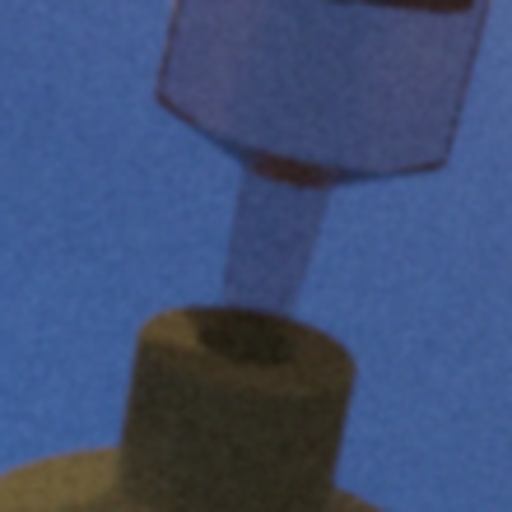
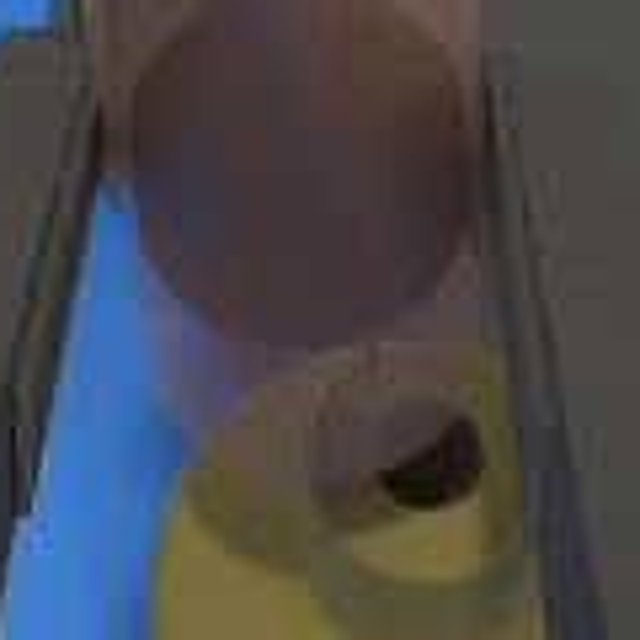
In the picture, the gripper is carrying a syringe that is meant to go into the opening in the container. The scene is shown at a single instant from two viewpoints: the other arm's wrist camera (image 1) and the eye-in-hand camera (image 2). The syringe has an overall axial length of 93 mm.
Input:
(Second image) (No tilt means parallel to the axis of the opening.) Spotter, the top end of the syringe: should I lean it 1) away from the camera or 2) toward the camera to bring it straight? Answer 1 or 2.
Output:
2

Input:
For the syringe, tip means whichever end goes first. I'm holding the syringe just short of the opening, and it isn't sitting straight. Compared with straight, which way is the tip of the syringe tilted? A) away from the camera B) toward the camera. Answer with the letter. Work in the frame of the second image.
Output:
B

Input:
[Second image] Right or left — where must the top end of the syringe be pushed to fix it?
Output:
It must be pushed to the right.

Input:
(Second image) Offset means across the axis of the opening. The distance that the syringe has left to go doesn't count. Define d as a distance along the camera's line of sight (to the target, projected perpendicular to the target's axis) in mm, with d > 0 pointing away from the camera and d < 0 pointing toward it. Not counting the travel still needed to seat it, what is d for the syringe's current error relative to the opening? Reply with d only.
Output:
-1

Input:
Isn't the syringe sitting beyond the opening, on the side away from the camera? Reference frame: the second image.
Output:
No

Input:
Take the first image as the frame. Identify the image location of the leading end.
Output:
(256, 305)

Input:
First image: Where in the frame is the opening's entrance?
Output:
(248, 344)

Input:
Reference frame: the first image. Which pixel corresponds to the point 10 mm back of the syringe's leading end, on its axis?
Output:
(296, 145)

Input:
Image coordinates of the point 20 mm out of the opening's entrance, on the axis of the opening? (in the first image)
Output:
(309, 11)

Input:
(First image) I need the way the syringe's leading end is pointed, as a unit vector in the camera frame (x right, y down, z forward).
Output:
[-0.20, 0.90, 0.38]

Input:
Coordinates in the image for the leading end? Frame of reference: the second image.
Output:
(332, 450)

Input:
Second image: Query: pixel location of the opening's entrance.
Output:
(426, 452)

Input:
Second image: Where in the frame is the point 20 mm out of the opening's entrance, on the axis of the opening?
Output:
(444, 222)

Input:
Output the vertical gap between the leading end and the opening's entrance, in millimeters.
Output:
1

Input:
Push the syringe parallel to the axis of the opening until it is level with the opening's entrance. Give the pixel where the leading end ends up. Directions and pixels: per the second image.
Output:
(331, 456)

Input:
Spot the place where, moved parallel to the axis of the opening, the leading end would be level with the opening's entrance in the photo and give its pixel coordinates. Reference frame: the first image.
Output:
(254, 315)

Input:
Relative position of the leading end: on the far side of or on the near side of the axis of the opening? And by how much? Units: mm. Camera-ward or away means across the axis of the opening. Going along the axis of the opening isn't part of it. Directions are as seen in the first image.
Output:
5 mm to the far side

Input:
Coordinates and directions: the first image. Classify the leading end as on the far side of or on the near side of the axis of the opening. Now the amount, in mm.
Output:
5 mm to the far side
